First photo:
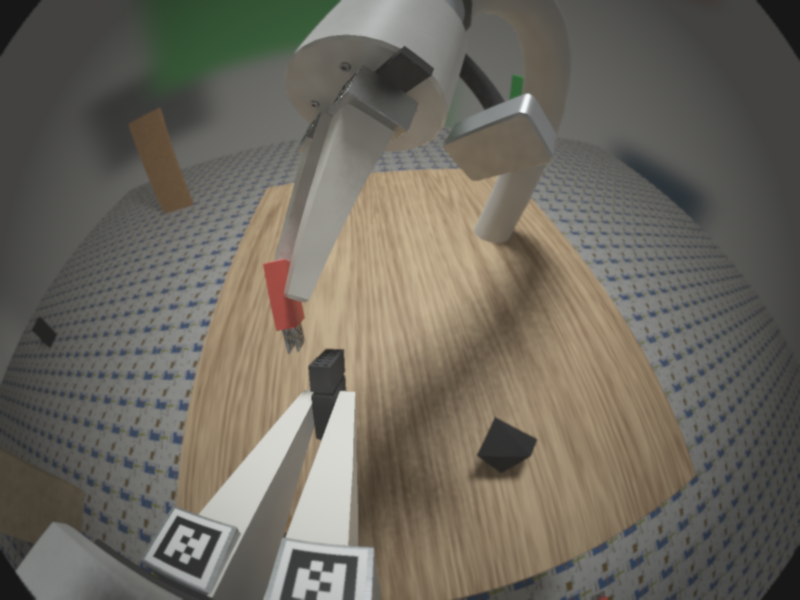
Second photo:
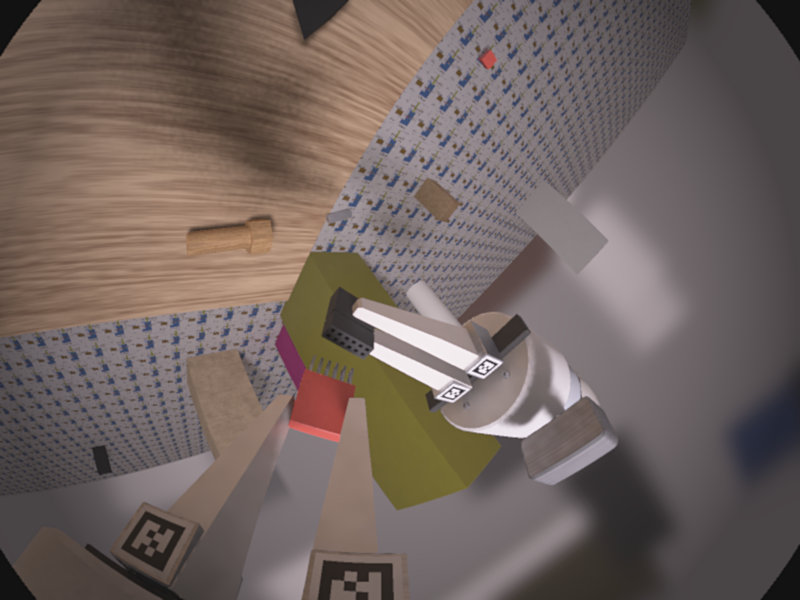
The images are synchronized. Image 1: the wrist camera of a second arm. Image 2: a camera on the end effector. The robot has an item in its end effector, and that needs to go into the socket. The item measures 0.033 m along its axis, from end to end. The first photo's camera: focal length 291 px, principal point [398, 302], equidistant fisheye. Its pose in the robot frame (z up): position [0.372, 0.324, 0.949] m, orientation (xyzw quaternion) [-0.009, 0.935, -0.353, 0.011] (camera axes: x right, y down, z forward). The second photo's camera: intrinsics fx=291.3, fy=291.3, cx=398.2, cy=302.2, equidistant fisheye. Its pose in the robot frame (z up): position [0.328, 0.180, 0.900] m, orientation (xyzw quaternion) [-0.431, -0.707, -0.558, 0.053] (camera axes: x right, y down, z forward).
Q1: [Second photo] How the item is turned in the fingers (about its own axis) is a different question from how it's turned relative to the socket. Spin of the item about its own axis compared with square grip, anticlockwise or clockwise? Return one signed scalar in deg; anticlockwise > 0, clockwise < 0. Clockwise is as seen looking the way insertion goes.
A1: -23
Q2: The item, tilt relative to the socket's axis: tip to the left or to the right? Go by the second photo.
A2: right
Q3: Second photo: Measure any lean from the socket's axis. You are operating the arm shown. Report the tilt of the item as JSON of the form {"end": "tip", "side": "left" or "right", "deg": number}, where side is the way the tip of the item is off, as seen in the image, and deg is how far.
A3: {"end": "tip", "side": "right", "deg": 5}
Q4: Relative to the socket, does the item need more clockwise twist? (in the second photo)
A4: Yes.
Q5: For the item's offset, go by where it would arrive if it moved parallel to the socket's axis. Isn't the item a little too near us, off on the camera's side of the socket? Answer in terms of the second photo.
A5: No
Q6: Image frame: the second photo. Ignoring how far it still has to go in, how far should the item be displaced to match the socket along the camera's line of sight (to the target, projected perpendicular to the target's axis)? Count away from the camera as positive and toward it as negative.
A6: -11.0 mm
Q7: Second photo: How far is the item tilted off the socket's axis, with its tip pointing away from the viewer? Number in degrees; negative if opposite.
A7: -9
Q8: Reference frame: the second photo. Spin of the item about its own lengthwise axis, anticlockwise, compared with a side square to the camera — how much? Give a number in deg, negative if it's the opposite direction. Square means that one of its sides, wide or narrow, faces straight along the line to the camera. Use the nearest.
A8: -7
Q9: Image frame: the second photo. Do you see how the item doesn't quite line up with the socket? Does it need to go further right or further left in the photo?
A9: It needs to go further right.
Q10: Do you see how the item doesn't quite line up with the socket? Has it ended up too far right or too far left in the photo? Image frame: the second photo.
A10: It's ended up too far left.
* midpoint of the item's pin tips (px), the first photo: [297, 347]
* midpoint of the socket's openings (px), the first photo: [327, 356]
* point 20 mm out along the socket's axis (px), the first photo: [325, 304]
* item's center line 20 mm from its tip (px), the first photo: [286, 296]
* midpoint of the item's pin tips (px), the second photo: [332, 364]
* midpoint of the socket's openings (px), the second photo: [348, 342]
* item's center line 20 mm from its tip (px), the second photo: [323, 404]
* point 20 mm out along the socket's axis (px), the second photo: [344, 378]
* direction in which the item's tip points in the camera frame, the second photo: [0.06, -0.66, 0.75]
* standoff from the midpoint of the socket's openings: 3.4 mm
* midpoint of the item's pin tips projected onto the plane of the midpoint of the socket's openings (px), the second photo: [333, 359]
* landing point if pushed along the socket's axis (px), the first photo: [297, 355]
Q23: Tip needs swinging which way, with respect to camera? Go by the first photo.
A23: Away from the camera.
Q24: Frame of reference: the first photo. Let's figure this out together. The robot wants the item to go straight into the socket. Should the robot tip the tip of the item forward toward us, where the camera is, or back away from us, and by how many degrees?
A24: Back away from us, 4 degrees.
